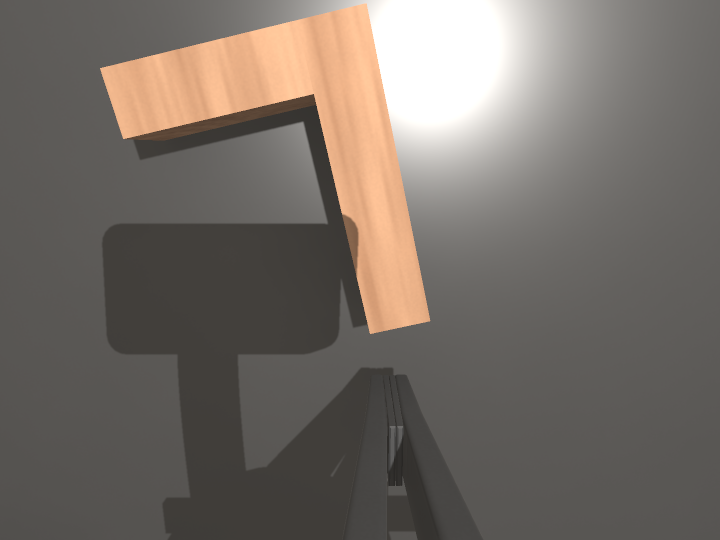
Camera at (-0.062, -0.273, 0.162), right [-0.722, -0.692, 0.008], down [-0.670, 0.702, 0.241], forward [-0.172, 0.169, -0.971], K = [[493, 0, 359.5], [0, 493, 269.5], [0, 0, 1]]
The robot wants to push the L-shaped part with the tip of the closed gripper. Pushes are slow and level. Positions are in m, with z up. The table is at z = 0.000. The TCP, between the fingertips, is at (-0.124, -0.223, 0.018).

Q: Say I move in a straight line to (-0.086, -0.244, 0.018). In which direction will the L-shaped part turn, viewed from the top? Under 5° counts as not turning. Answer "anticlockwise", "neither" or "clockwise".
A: neither
